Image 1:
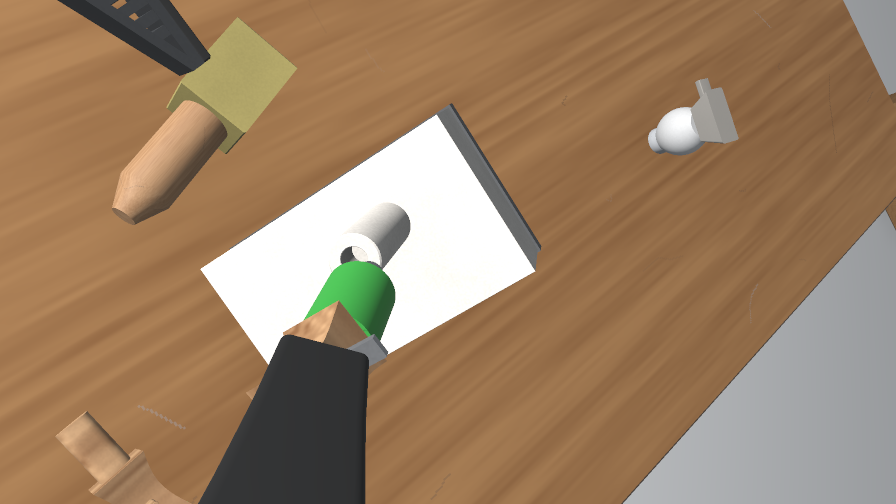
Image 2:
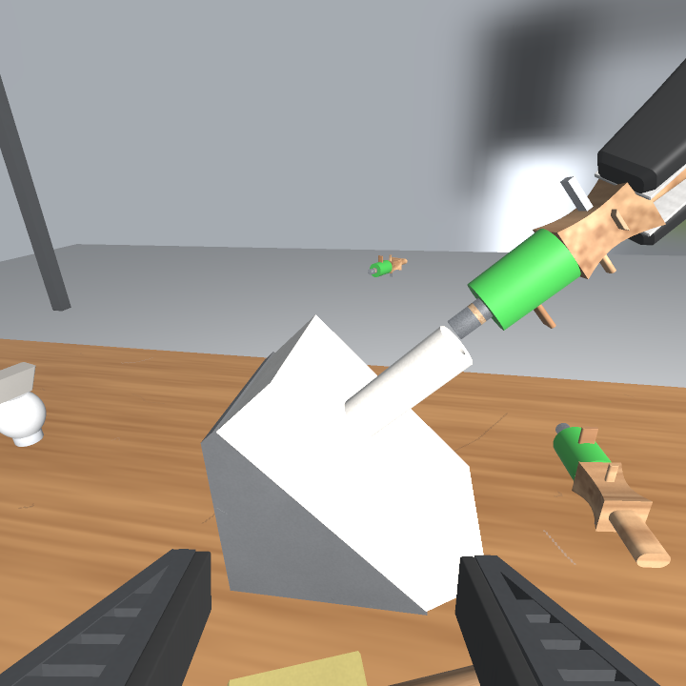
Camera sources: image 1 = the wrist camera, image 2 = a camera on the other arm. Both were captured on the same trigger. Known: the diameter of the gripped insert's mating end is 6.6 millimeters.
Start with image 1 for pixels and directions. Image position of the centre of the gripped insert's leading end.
[370, 272]
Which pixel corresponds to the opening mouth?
[354, 260]
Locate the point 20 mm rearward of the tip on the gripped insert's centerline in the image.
[351, 312]
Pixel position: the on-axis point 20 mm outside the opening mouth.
[330, 285]
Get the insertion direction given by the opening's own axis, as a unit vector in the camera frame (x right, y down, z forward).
[0.14, -0.27, 0.95]
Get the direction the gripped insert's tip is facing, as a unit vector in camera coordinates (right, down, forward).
[0.12, -0.43, 0.89]
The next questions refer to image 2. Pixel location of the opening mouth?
[457, 344]
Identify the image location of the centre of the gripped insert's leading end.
[454, 330]
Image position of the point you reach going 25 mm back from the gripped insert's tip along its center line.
[529, 274]
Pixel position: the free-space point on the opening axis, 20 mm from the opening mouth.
[518, 297]
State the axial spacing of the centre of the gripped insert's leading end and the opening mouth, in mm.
1.1
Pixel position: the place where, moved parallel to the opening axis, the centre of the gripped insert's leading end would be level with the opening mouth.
[451, 332]
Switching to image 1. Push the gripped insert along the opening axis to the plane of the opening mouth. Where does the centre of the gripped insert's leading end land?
[371, 271]
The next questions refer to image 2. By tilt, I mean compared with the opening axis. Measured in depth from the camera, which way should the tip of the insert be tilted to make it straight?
Away from the camera
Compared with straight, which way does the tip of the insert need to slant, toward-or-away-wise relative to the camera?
Away from the camera
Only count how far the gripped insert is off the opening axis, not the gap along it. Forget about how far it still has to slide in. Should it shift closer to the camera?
Yes
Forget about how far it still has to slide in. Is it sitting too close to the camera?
No
